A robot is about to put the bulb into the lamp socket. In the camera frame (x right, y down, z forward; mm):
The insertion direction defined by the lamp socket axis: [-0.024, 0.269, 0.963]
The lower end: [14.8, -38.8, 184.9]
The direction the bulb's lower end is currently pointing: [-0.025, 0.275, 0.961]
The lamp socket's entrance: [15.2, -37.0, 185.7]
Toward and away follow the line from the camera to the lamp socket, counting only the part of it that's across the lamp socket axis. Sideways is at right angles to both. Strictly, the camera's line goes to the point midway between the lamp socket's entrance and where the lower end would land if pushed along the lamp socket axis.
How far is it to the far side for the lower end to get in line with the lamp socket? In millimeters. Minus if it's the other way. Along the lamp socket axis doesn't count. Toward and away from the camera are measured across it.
-1

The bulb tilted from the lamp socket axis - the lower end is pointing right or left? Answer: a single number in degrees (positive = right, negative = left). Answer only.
0

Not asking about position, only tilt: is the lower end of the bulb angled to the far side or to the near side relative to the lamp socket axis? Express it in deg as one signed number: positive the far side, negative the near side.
0

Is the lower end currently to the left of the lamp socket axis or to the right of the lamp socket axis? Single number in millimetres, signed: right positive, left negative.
-1
